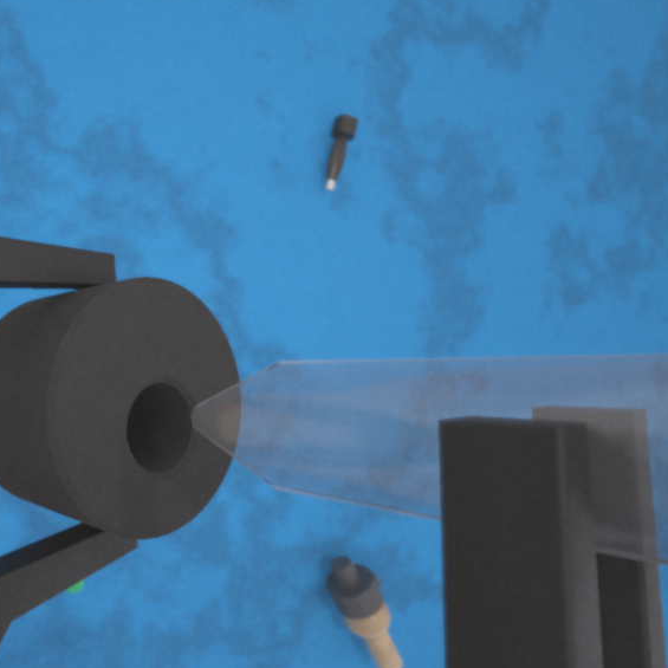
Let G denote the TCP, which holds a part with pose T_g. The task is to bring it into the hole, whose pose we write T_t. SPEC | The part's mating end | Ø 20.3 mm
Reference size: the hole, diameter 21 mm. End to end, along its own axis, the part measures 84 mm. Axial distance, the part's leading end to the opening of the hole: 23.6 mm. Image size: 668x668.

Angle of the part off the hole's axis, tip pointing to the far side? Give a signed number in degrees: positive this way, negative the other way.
-1

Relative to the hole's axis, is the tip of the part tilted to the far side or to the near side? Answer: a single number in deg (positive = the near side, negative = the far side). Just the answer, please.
1

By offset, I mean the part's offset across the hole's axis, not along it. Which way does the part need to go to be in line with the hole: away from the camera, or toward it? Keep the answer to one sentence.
It needs to go away from the camera.

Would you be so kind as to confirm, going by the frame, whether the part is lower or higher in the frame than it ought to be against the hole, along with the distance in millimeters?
Higher, 2.9 mm

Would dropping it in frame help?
Yes
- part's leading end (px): (200, 417)
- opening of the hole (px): (164, 428)
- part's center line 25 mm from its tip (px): (327, 428)
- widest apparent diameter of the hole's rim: 90 px
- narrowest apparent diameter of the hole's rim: 65 px
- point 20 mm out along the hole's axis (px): (232, 435)
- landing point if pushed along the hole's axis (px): (120, 410)
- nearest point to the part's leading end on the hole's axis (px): (247, 437)
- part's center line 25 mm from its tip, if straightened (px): (326, 428)
